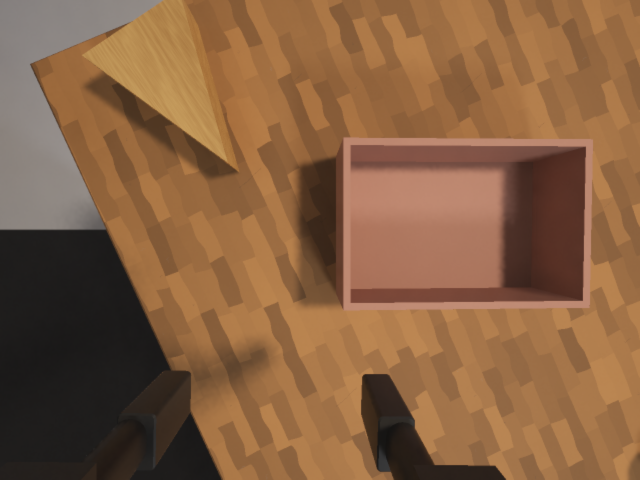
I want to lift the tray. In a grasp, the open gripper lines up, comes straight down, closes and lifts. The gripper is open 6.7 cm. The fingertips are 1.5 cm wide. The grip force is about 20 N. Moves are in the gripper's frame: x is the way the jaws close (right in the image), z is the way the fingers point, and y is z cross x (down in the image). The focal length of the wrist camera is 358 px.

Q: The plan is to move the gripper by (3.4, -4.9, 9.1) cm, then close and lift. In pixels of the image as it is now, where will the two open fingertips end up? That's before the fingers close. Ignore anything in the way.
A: (291, 254) and (394, 257)

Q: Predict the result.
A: It's held firmly, and lifts cleanly.

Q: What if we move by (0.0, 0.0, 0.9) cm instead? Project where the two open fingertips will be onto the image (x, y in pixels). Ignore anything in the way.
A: (198, 382) and (358, 385)

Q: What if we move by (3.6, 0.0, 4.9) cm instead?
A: (289, 351) and (414, 353)
